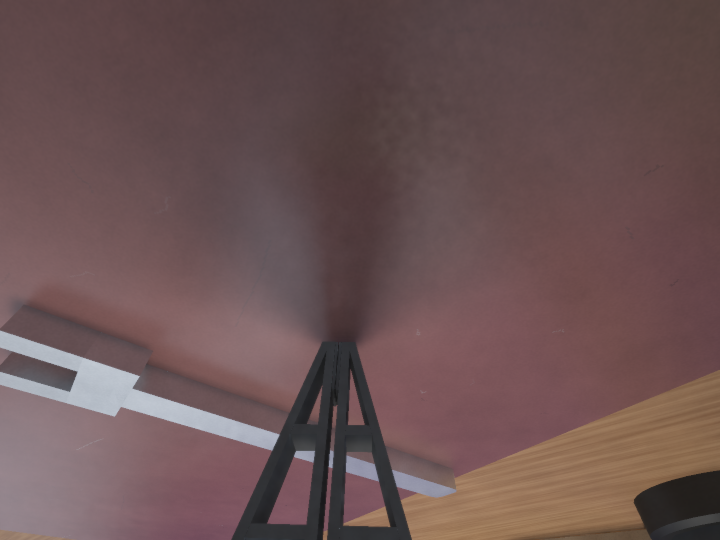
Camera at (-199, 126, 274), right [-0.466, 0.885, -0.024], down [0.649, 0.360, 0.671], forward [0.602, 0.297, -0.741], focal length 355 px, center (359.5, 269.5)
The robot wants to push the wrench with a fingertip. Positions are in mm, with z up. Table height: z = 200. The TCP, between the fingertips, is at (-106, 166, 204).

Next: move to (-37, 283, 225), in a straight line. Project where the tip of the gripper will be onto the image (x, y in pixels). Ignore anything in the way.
(485, 521)

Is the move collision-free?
Yes
